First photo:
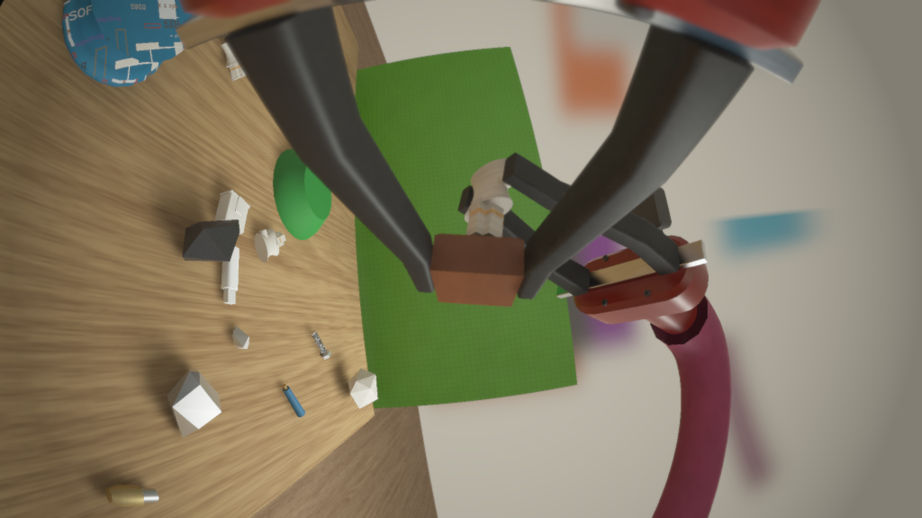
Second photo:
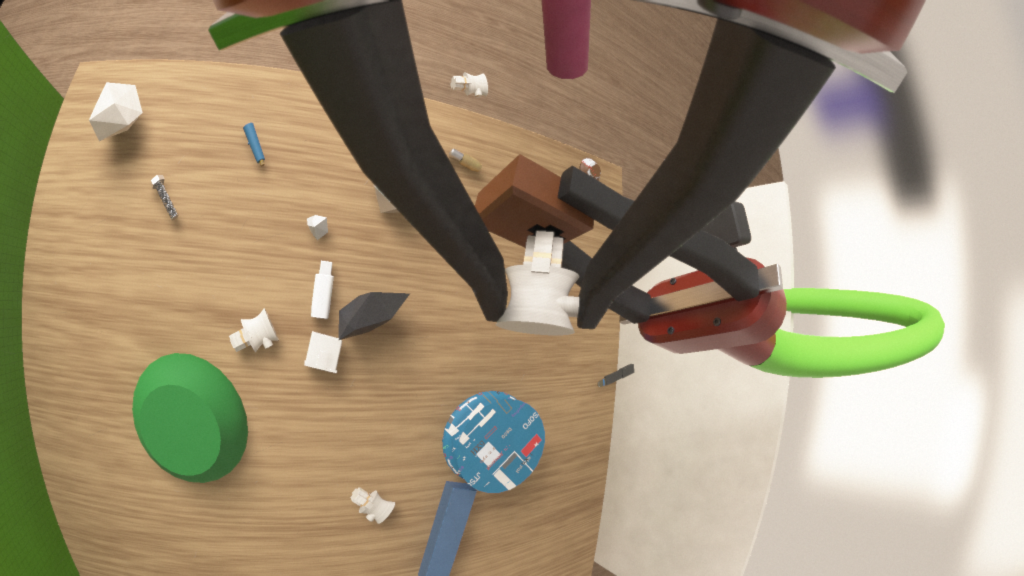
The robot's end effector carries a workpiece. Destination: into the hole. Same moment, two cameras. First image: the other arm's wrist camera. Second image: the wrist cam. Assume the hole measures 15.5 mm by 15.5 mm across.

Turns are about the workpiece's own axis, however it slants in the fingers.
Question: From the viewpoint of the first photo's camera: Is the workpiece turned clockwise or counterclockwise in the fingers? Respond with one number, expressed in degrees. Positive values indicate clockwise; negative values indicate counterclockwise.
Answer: 3.9
